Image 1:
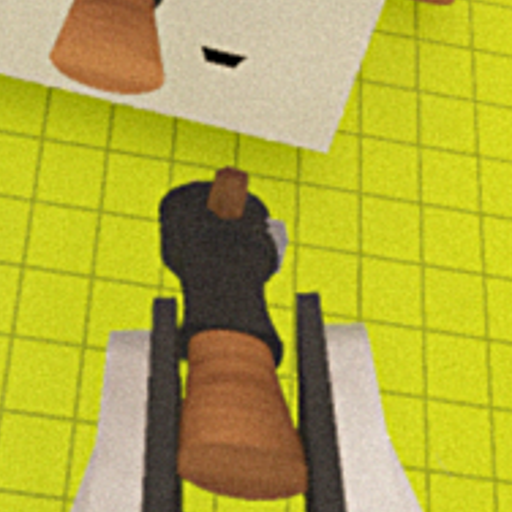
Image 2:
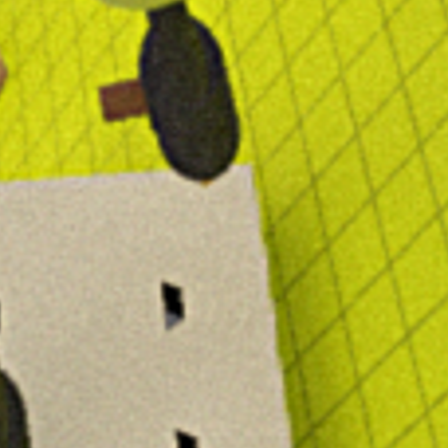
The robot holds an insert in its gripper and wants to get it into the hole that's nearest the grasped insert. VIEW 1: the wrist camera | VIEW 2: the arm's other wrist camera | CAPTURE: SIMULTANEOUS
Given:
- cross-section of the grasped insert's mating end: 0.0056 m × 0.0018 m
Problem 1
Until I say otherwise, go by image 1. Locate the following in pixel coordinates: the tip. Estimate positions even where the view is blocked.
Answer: [211, 187]
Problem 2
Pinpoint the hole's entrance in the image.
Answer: [222, 58]
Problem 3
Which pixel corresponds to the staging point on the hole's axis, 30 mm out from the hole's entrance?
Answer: [225, 195]
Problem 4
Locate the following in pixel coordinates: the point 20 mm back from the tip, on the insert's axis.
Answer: [222, 278]
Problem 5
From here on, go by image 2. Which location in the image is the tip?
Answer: [208, 169]
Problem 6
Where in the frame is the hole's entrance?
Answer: [173, 304]
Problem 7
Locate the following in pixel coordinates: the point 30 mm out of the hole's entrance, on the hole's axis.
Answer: [167, 126]
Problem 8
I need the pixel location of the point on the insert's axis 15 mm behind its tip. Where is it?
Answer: [182, 71]
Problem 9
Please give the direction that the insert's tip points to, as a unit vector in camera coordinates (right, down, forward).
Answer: [0.20, 0.66, 0.73]
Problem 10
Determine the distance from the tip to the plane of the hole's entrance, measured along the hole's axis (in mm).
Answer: 23.5
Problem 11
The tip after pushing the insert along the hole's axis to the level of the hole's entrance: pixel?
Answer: [209, 306]
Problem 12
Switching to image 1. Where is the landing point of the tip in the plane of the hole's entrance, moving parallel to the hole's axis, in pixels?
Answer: [210, 81]
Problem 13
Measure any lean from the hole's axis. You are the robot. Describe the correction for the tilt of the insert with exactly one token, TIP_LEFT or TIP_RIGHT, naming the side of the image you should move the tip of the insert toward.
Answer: TIP_RIGHT
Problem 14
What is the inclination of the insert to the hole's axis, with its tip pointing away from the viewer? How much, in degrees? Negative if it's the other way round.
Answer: +8
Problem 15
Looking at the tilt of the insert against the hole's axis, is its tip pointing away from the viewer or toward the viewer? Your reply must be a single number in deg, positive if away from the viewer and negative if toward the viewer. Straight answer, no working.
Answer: +8
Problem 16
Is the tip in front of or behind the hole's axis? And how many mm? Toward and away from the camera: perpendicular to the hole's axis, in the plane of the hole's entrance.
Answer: 3.4 mm behind
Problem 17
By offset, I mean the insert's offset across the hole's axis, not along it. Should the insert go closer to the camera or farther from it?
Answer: Closer
